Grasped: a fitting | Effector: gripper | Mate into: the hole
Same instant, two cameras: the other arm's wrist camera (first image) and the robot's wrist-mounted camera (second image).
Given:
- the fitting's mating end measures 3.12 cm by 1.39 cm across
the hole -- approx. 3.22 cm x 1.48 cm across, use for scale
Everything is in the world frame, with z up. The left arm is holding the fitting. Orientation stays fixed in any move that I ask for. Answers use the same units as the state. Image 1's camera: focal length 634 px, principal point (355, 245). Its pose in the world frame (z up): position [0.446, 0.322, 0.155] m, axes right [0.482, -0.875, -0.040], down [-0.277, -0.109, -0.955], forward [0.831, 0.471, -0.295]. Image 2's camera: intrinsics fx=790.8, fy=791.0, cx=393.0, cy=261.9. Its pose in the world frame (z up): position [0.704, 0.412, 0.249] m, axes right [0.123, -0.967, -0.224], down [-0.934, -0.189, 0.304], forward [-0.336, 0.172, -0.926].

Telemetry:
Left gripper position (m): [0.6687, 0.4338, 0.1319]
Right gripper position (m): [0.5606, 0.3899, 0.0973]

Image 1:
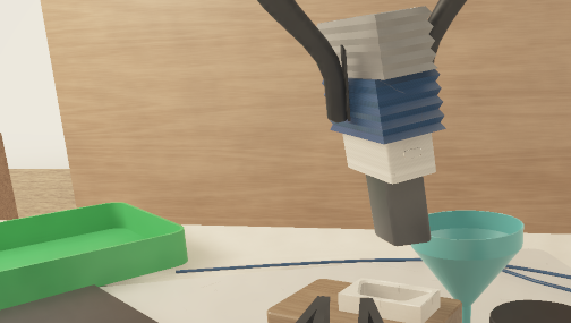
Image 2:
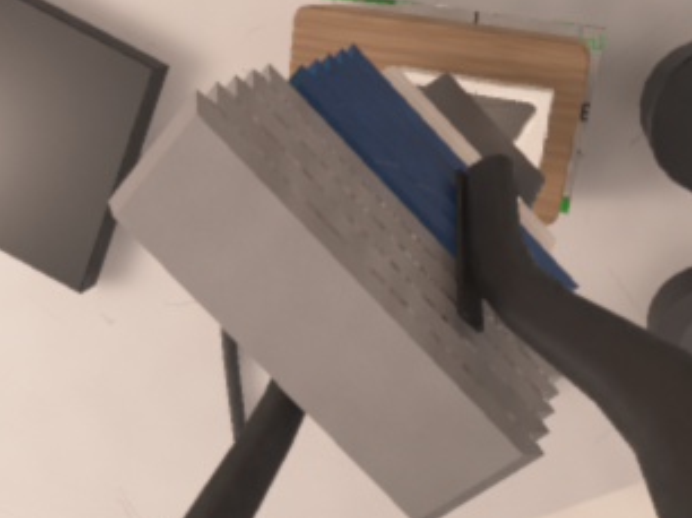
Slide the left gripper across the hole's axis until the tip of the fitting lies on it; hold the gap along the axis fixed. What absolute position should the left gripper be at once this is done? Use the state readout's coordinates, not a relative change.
[0.6688, 0.4393, 0.1319]
